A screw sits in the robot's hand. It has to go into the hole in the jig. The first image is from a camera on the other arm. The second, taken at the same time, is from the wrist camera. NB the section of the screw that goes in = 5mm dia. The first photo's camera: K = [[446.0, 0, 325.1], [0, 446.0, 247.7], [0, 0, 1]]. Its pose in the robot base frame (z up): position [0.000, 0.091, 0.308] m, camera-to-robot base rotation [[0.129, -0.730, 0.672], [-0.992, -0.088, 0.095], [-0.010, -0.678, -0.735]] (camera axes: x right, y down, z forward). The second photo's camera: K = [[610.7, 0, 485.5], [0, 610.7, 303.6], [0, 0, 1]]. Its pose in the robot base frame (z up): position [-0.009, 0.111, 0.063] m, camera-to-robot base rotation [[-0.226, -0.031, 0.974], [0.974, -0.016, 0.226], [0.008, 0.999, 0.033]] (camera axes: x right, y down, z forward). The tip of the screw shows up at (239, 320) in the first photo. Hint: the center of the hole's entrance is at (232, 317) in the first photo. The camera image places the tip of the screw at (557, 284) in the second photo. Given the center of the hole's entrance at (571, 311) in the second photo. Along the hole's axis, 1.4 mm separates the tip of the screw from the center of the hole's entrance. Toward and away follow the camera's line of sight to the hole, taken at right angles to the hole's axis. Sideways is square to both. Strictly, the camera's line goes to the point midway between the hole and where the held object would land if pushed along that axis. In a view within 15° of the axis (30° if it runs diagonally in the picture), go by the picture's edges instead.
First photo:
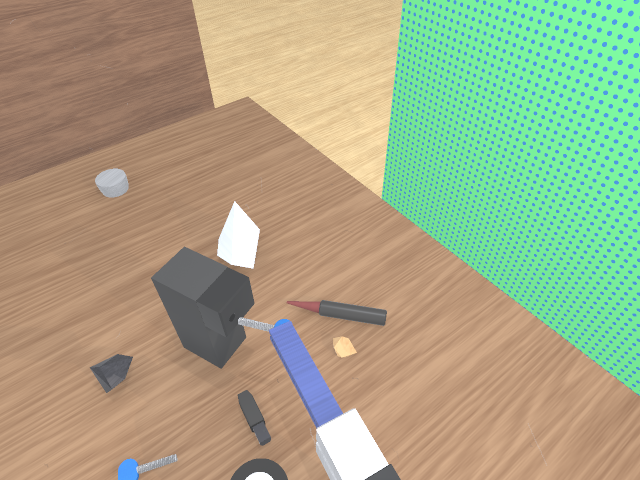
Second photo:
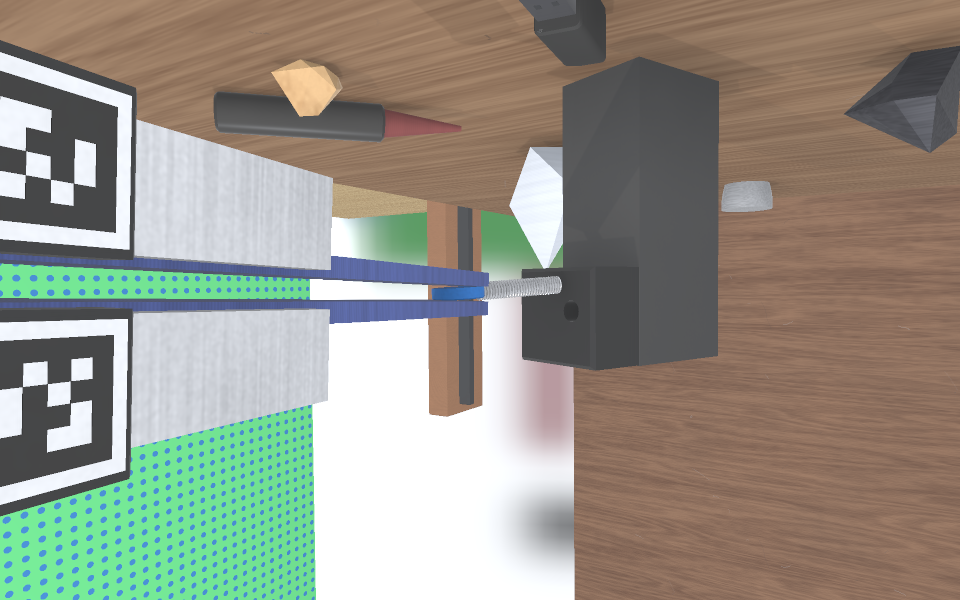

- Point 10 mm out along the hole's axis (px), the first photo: (244, 324)
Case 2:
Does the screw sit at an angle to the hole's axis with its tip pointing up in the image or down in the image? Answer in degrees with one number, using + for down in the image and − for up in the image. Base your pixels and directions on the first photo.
+12
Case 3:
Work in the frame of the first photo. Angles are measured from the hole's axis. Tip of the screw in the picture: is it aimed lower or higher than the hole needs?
lower
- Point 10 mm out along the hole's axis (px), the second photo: (543, 312)
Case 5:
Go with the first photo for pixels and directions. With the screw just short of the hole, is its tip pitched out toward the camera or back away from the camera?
Out toward the camera
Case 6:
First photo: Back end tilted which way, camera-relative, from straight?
Away from the camera.
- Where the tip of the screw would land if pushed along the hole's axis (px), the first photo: (237, 319)
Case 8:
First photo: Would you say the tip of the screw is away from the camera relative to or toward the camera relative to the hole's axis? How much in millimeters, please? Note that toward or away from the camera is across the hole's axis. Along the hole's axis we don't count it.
Away, 8.3 mm
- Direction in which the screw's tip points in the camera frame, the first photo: [-0.95, -0.17, 0.26]
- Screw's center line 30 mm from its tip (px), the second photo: (457, 292)
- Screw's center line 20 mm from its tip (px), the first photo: (267, 327)
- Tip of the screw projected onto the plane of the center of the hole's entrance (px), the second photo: (561, 284)
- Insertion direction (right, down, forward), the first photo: [-0.87, -0.36, 0.34]
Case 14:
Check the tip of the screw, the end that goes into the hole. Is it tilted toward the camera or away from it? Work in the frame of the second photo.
Toward the camera
